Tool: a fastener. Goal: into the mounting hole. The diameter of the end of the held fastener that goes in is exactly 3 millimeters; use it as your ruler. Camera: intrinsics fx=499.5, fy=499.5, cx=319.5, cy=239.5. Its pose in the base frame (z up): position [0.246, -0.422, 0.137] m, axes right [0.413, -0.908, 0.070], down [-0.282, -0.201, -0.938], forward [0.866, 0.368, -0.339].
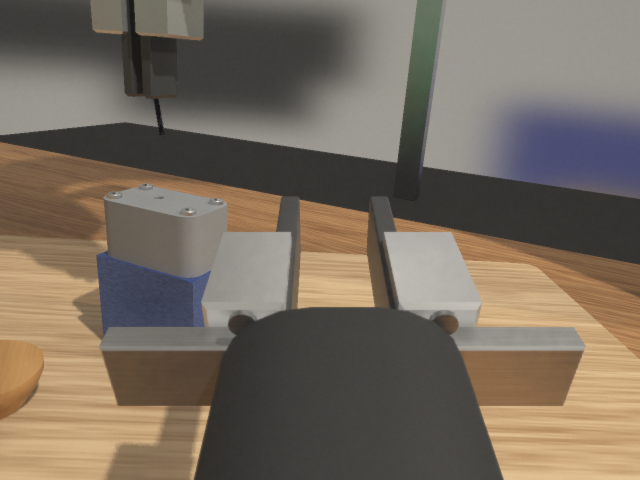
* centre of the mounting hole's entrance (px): (158, 197)
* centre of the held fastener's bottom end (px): (162, 135)
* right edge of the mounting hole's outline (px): (163, 197)
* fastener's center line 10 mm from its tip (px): (158, 112)
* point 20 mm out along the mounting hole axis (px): (156, 153)
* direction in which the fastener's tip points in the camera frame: [0.08, 0.95, 0.29]
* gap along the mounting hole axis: 27.1 mm
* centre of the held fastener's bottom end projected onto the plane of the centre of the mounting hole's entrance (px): (164, 194)
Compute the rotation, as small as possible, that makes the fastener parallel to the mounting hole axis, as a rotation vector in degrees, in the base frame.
[9, 1, 0]
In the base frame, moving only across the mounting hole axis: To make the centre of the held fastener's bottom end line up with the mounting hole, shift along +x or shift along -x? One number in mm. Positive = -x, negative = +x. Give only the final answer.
5.4
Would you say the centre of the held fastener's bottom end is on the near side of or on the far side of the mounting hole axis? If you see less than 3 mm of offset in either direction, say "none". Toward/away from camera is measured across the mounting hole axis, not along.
far side
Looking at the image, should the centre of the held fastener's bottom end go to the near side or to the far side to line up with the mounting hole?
near side
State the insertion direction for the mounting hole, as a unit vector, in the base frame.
[0.00, 0.00, -1.00]
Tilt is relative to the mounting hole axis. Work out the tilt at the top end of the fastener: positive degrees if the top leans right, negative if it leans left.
-7°
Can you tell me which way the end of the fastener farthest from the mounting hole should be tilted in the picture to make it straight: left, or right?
Right
